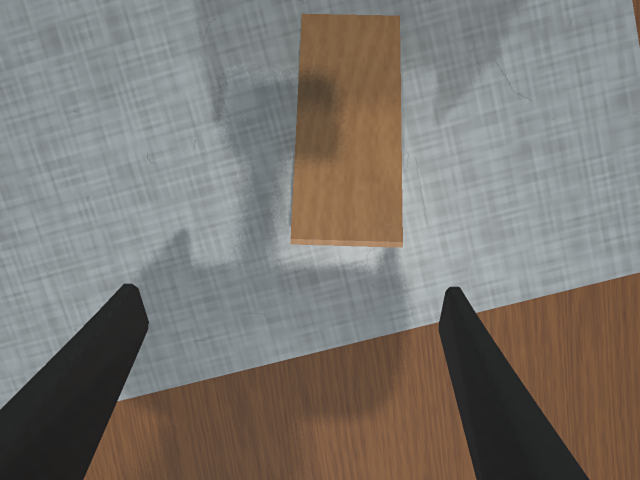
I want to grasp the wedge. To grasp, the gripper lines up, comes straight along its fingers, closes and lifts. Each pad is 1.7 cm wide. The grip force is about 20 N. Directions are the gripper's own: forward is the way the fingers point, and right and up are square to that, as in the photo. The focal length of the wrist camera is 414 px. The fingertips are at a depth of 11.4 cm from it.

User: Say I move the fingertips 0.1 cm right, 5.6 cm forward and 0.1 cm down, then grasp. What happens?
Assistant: It's held firmly, and lifts cleanly.
